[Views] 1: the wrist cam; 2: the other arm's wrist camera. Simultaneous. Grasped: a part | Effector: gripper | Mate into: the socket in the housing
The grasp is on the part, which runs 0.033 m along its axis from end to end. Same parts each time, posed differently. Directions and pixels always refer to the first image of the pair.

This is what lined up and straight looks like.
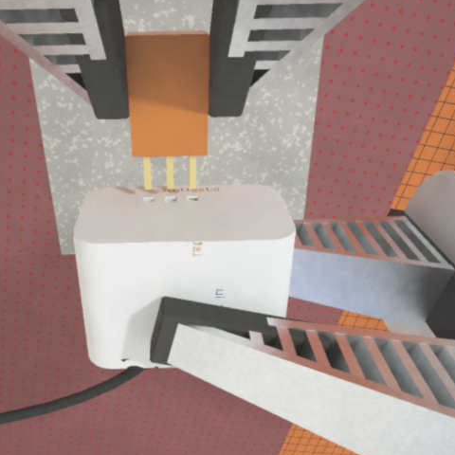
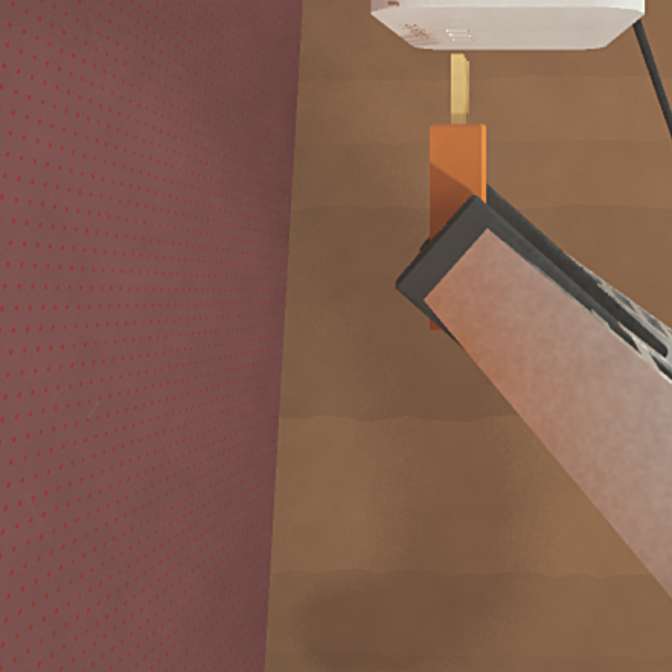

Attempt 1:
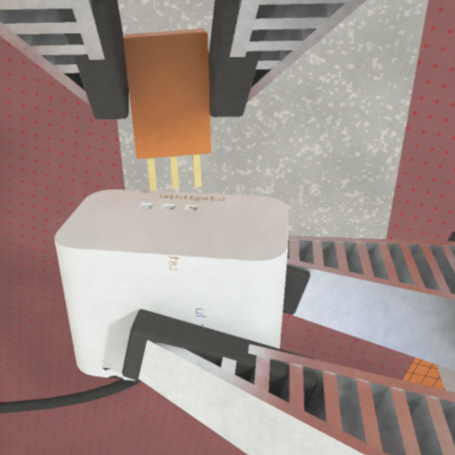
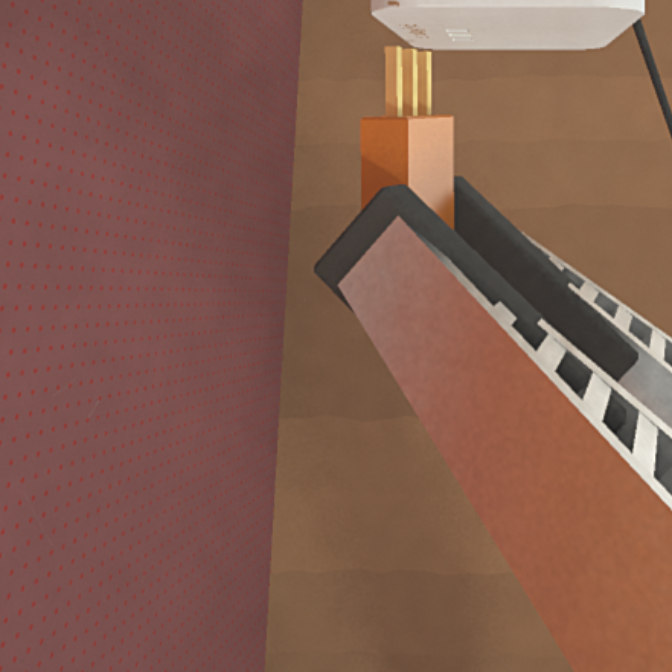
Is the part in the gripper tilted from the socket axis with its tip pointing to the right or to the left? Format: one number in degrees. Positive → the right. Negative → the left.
1
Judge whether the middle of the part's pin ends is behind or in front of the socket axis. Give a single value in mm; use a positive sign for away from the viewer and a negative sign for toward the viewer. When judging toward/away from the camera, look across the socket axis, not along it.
6.3
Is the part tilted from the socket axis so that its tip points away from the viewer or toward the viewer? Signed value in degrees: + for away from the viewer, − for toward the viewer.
0
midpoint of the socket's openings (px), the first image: [168, 206]
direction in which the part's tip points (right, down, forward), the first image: [0.07, 0.87, 0.49]

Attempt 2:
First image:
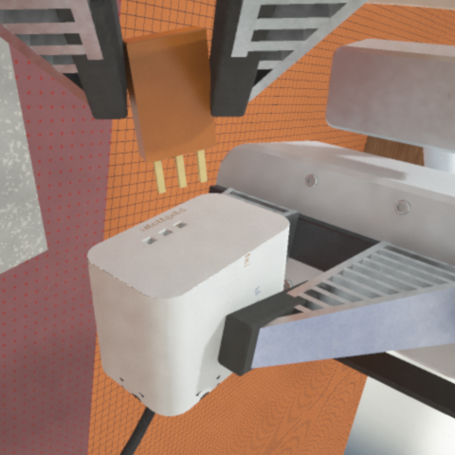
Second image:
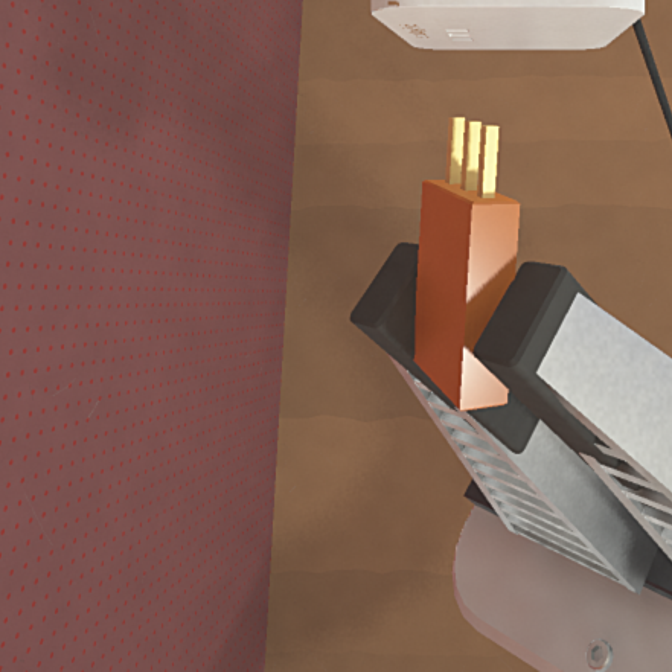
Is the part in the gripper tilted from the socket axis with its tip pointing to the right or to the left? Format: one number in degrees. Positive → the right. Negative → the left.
6
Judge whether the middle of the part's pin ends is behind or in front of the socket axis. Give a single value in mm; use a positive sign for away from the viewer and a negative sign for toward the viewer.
1.7
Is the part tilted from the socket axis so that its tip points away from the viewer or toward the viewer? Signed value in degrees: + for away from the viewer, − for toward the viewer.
0
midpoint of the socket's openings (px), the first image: [165, 232]
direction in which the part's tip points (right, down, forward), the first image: [0.13, 0.85, 0.50]

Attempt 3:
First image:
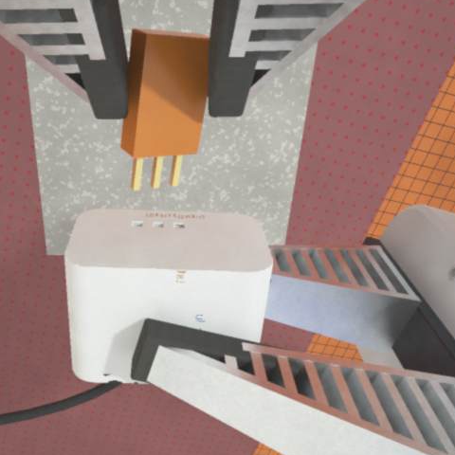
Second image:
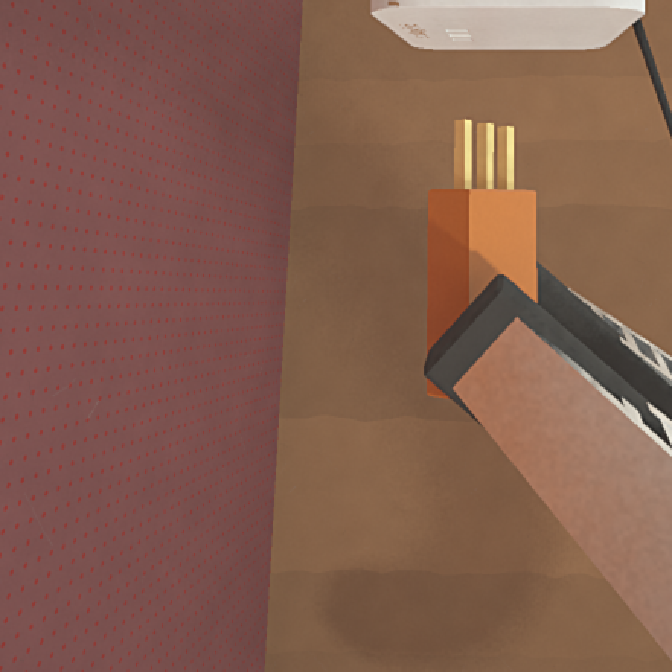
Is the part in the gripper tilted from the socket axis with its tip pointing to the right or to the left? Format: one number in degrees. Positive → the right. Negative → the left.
-6
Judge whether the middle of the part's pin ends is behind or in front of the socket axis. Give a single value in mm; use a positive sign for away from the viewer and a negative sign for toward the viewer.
-3.2
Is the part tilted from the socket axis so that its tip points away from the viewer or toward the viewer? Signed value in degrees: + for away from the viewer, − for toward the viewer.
0
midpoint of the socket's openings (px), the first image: [158, 224]
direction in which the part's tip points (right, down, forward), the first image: [-0.14, 0.87, 0.48]
